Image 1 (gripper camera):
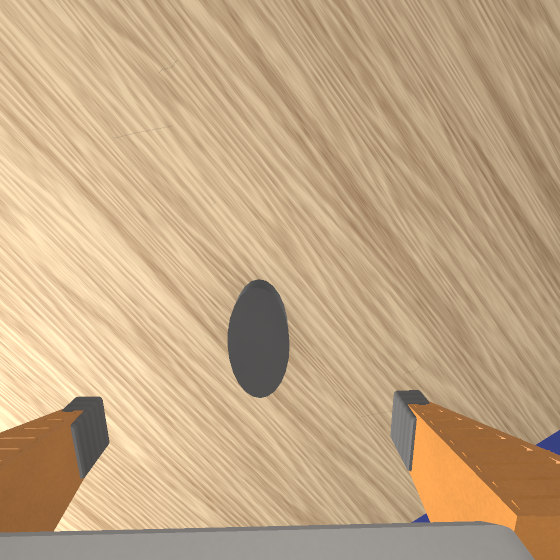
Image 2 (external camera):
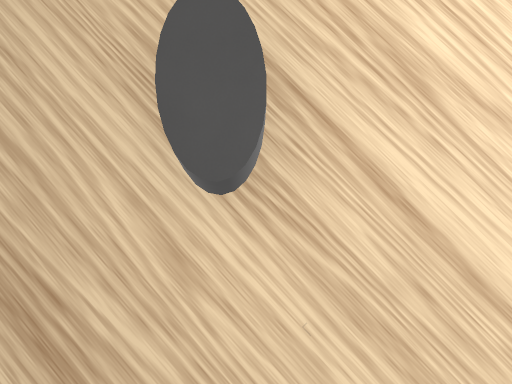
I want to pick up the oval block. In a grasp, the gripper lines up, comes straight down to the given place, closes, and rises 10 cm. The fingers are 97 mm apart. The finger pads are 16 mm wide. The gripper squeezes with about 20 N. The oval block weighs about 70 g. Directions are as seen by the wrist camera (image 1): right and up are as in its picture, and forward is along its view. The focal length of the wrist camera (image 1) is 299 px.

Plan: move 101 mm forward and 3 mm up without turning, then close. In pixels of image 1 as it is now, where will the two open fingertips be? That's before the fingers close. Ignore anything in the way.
(192, 346) and (335, 343)

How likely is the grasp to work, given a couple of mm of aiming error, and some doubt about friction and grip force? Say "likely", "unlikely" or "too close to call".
unlikely

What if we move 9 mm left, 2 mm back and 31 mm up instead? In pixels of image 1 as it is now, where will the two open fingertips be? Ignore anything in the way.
(75, 330) and (365, 324)

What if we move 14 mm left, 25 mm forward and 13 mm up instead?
(107, 362) and (336, 358)
